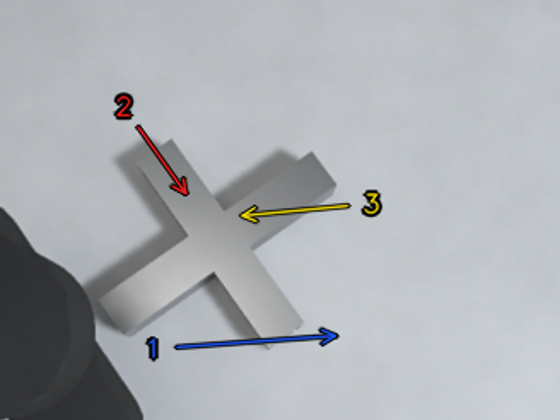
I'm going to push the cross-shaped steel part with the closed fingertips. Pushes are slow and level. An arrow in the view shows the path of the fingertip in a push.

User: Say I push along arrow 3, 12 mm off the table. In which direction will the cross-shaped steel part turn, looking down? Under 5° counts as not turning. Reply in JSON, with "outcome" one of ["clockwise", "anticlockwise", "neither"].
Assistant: {"outcome": "anticlockwise"}

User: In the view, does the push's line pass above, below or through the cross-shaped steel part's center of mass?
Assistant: Above it

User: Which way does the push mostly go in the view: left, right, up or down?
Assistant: left

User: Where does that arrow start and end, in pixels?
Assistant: From (348, 205) to (242, 215)
